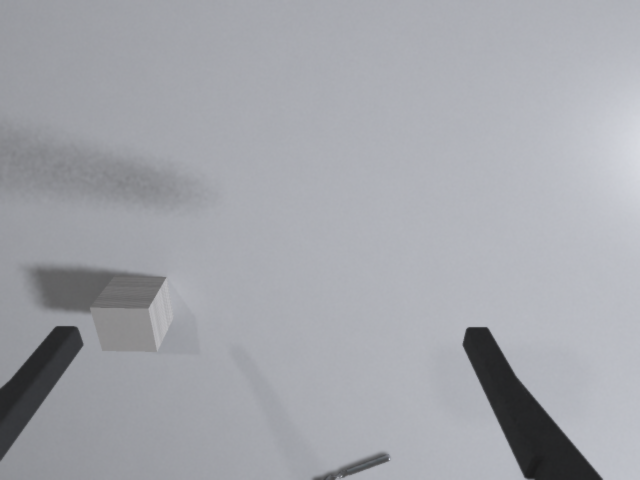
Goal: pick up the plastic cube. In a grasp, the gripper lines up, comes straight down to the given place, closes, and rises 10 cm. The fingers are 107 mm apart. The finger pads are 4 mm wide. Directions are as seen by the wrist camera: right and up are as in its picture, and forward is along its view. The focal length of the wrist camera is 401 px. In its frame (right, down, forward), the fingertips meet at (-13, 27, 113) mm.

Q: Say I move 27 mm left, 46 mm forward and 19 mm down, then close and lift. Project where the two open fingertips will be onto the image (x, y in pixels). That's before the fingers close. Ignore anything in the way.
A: (81, 355) and (354, 355)

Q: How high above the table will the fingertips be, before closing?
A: 33 mm

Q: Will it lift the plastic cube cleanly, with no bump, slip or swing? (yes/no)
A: no

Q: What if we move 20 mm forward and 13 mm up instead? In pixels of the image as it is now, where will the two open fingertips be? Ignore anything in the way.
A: (117, 280) and (442, 282)

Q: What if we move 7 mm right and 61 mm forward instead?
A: (182, 301) and (429, 302)
